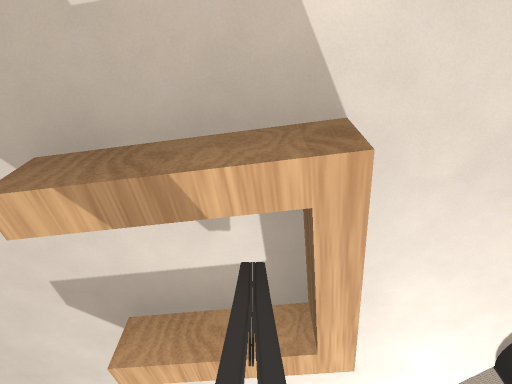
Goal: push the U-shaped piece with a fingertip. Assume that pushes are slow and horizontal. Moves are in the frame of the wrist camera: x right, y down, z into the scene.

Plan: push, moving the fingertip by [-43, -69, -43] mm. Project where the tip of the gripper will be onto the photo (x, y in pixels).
[129, 115]

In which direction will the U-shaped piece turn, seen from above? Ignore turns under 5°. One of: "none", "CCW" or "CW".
none

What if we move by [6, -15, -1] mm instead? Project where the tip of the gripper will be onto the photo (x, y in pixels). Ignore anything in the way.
[264, 247]
